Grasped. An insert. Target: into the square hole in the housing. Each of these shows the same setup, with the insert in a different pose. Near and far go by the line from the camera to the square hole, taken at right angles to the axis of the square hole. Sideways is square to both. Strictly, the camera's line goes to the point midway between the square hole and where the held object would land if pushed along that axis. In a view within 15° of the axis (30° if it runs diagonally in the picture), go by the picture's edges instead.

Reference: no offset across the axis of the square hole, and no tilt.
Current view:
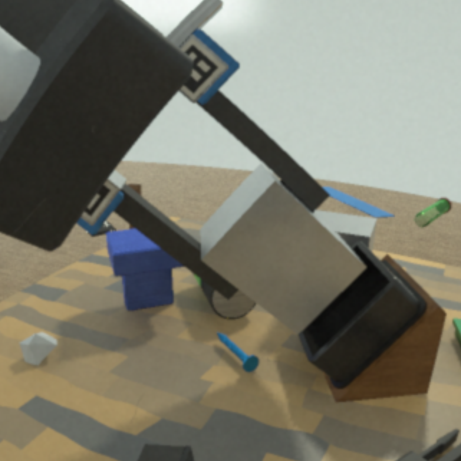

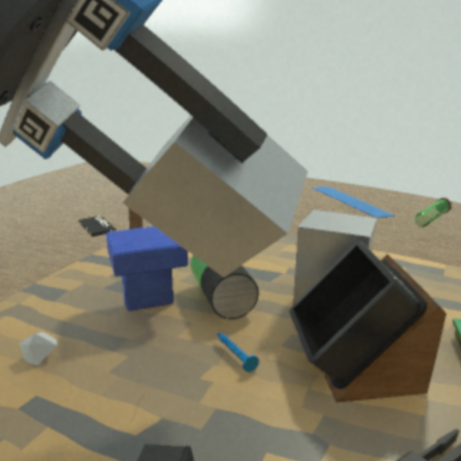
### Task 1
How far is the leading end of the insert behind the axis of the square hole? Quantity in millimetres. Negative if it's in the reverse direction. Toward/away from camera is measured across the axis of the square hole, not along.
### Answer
-0.1
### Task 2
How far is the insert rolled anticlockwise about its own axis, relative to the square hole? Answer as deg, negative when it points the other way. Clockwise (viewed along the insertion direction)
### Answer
-33
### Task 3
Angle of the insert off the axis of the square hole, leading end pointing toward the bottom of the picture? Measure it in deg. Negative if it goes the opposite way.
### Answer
-2
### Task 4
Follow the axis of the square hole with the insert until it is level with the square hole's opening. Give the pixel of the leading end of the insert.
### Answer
(341, 290)

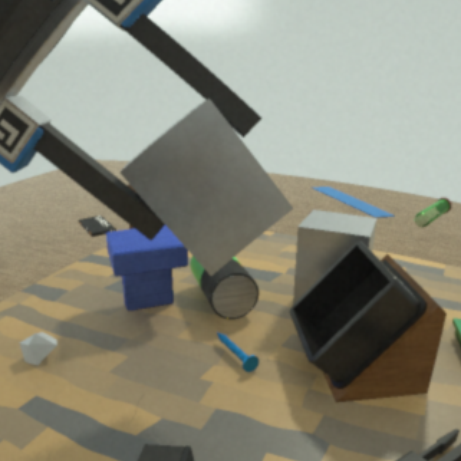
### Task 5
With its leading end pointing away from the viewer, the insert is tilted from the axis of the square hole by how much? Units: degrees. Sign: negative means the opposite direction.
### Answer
1
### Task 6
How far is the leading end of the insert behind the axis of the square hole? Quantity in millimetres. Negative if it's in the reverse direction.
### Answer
1.6
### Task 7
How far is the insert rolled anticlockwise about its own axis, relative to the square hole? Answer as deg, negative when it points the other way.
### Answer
7
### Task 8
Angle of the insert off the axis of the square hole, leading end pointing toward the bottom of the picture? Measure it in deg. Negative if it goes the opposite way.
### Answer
10
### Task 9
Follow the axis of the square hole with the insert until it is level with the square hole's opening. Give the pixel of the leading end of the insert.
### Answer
(328, 303)

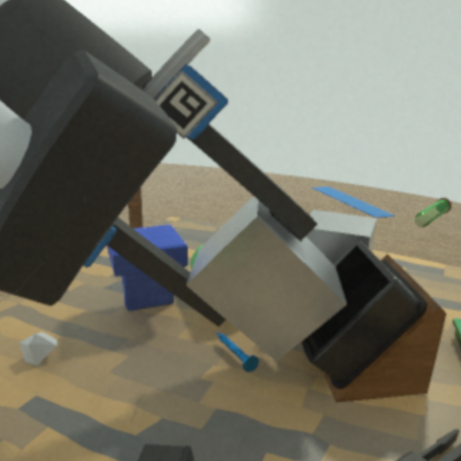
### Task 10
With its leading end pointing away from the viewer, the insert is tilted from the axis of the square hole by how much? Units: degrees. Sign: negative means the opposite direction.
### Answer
-4
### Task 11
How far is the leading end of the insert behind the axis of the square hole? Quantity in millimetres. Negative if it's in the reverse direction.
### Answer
2.9
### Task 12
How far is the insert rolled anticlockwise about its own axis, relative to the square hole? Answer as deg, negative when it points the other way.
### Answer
-7
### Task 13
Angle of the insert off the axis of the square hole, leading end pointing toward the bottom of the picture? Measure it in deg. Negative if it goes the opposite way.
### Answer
3
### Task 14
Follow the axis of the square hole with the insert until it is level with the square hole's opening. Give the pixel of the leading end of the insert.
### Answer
(314, 317)

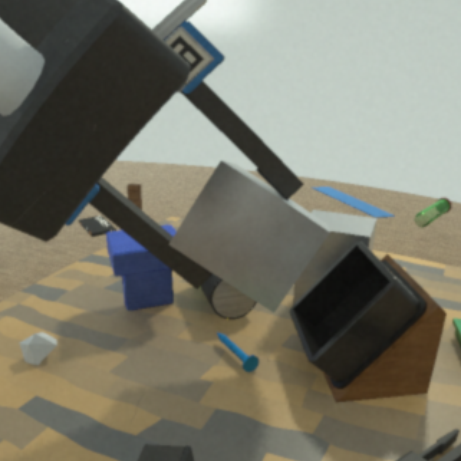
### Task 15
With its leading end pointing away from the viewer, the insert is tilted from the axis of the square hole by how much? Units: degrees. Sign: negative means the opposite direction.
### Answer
-19
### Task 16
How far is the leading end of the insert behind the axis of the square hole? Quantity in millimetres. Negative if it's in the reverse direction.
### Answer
3.1
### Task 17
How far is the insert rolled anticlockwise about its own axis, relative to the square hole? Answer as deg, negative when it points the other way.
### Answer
1
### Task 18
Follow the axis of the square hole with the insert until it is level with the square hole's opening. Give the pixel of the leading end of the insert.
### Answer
(334, 293)

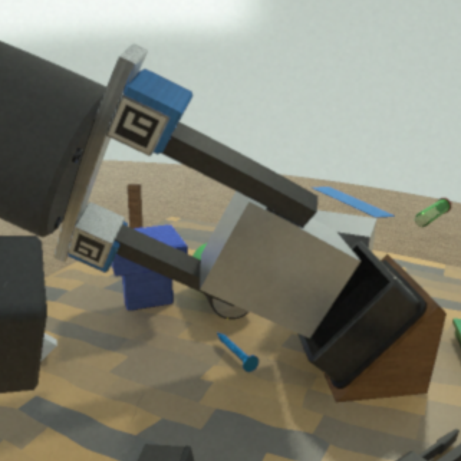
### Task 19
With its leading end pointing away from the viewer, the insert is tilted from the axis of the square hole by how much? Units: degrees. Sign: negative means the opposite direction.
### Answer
-3
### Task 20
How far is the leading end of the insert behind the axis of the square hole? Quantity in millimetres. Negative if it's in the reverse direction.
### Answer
3.2
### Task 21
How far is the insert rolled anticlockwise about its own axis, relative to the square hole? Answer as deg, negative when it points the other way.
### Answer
0
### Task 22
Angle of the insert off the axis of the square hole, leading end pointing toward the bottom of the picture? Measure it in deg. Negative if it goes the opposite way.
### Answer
-13
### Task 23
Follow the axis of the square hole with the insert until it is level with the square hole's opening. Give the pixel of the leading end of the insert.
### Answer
(335, 292)

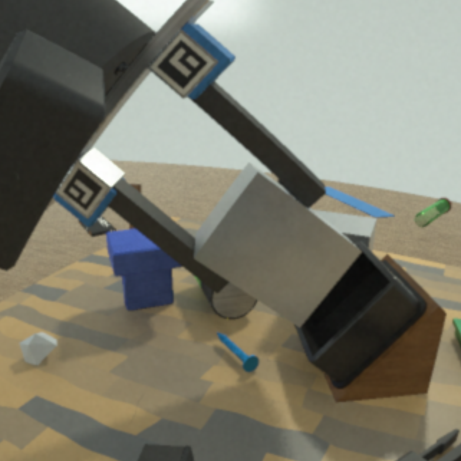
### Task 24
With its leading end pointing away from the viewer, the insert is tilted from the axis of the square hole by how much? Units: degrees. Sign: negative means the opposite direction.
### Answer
-4
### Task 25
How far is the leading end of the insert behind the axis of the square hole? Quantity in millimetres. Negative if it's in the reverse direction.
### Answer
-0.9
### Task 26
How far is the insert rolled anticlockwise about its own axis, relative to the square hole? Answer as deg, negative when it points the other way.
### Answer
2
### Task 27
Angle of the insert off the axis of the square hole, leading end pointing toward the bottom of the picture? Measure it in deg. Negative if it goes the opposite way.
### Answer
-5
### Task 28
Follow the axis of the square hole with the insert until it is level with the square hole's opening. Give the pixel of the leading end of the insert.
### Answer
(340, 293)
